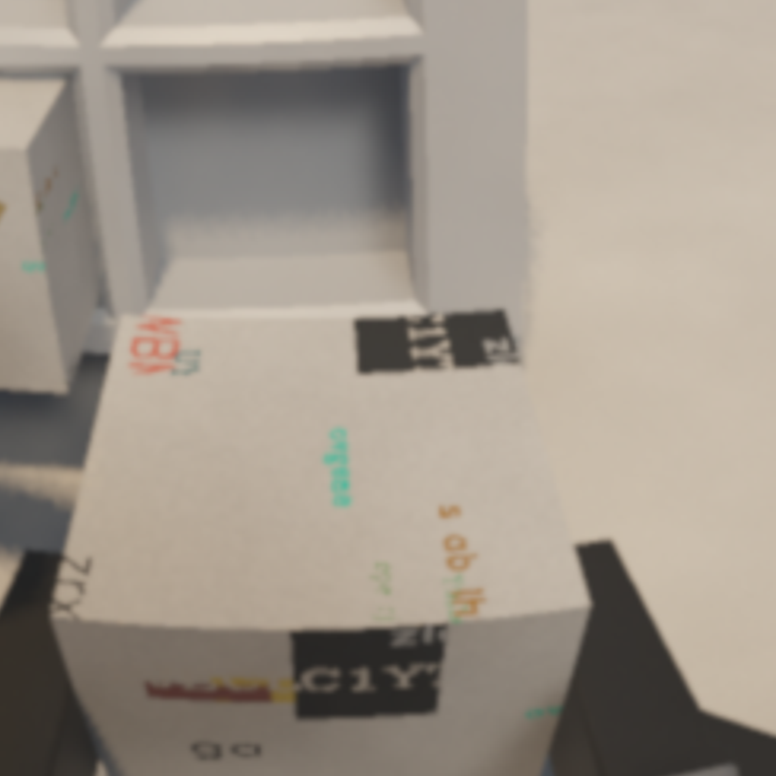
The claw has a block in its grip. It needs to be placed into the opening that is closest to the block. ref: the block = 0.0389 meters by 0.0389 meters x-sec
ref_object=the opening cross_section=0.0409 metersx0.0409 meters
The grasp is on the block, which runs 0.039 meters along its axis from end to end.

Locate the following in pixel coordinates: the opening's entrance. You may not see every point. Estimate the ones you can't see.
(272, 202)
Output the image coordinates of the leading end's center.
(316, 444)
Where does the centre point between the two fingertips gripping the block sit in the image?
(320, 615)
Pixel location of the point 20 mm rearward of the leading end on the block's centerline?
(319, 579)
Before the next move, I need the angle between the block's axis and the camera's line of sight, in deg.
46
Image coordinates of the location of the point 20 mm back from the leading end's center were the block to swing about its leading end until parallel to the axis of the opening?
(319, 571)
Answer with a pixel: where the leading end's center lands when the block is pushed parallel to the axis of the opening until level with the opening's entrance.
(312, 250)
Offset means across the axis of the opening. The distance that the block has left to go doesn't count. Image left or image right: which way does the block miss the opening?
Image right
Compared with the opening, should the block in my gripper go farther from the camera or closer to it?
It should go closer to the camera.
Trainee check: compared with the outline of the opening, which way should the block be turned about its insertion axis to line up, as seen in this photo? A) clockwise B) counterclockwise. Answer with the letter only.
B
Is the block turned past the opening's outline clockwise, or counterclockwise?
clockwise
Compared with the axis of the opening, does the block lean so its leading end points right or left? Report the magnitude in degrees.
0°
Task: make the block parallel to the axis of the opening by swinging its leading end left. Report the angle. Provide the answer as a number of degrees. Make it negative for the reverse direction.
0
